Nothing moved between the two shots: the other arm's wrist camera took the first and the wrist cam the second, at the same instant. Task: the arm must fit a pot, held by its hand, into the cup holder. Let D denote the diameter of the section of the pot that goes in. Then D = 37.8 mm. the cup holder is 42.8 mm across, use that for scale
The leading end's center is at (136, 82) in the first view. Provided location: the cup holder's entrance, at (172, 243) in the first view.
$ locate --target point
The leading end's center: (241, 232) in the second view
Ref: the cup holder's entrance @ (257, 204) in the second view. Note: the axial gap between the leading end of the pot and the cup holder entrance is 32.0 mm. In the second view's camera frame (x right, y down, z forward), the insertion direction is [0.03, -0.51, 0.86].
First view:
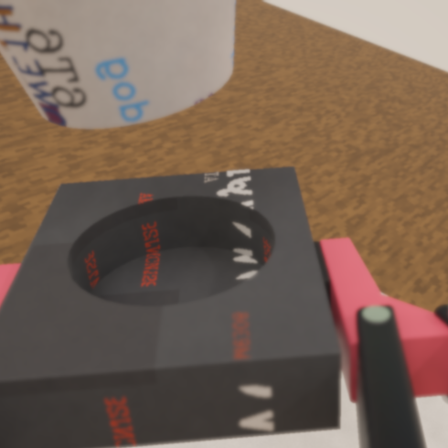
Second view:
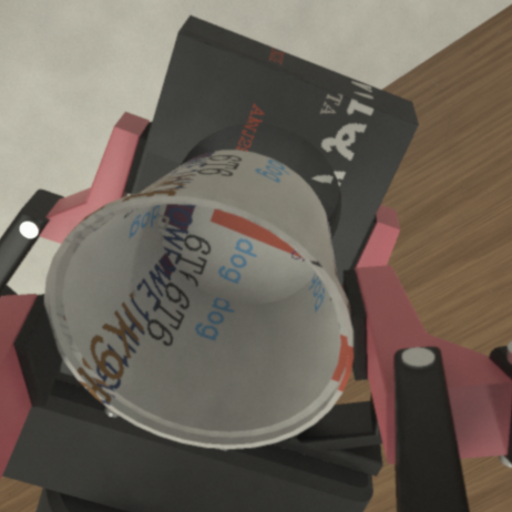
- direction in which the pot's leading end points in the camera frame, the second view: [0.15, -0.55, 0.82]
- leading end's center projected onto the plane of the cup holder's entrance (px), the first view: (159, 225)
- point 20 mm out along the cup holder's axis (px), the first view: (159, 154)
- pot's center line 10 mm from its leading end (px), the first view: (122, 31)
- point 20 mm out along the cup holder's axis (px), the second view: (249, 242)
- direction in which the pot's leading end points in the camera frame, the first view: [0.14, 0.80, 0.58]
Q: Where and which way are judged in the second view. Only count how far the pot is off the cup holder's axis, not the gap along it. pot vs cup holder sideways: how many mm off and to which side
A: 2 mm, left
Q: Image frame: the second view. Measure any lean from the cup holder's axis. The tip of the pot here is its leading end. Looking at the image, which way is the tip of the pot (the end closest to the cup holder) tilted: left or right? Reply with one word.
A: right
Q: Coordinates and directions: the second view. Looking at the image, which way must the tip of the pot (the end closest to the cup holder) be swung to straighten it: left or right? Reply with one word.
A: left
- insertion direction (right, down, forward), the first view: [0.05, 0.86, 0.50]
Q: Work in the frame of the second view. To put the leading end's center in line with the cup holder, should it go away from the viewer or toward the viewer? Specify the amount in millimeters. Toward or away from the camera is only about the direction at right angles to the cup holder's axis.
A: 8 mm away
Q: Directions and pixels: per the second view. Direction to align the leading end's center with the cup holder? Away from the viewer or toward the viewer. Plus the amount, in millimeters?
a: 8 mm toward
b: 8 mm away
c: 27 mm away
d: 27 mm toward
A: b
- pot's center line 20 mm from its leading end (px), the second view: (218, 285)
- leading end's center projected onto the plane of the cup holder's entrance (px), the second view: (254, 172)
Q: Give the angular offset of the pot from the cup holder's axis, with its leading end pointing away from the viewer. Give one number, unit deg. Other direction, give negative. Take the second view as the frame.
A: -4.4
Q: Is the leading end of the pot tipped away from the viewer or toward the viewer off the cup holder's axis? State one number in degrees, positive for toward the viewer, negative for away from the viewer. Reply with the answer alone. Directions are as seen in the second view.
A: 4.4
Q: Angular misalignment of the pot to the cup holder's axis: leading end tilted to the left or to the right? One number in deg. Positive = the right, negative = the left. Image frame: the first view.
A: 6.2
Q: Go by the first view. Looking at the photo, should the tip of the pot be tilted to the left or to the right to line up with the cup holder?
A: To the left.
